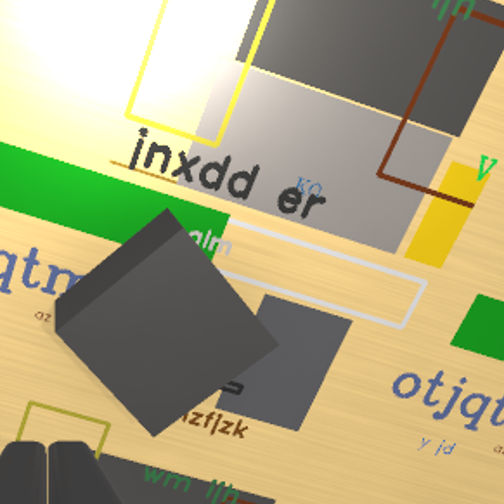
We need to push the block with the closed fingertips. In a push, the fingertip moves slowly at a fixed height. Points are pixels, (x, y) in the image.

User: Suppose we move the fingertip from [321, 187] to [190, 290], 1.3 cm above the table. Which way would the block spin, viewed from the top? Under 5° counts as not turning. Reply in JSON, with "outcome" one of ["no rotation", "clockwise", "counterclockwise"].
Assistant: {"outcome": "no rotation"}
